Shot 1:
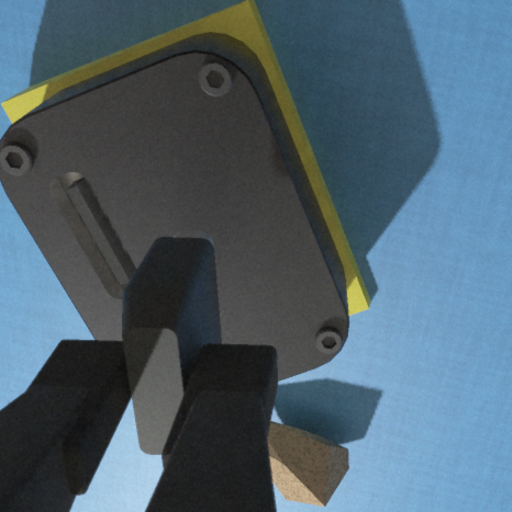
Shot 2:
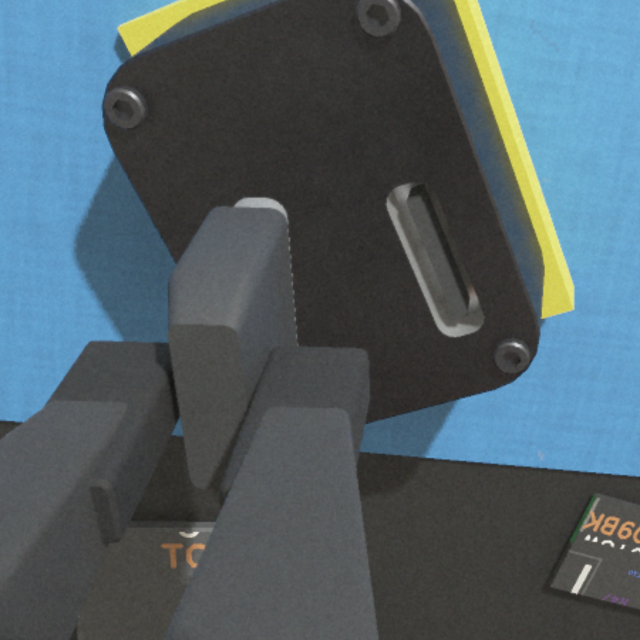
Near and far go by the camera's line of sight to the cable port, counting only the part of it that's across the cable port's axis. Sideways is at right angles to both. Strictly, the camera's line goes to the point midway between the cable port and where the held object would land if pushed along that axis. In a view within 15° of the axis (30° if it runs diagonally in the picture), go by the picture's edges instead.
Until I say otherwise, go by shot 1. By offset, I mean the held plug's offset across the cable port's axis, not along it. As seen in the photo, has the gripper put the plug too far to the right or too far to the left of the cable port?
It has put it too far to the right.
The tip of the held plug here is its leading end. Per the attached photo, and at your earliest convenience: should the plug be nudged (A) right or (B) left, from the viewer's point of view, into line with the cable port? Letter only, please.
B
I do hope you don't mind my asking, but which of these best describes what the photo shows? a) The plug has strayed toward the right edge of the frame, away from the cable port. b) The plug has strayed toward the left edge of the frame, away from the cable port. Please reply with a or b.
a
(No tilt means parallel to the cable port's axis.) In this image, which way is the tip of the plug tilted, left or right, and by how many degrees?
Right, 3 degrees
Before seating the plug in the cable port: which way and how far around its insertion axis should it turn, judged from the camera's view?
counterclockwise 21°
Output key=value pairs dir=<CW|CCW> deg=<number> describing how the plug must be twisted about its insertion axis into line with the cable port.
dir=CCW deg=21
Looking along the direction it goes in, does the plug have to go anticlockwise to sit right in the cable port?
Yes
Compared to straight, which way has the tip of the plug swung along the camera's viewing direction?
Toward the camera
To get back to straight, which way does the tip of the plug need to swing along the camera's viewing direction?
Away from the camera
